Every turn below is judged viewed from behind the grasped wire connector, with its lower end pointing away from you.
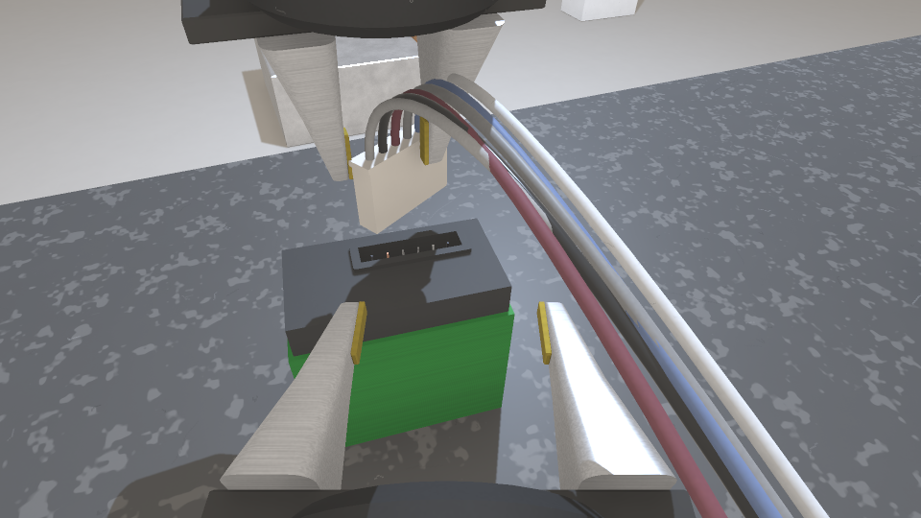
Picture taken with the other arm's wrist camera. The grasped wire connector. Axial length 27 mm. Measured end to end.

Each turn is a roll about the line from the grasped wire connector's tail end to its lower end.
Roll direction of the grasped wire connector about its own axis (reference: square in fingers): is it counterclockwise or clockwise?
counterclockwise
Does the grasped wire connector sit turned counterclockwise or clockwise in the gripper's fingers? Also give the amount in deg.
counterclockwise, 31 degrees
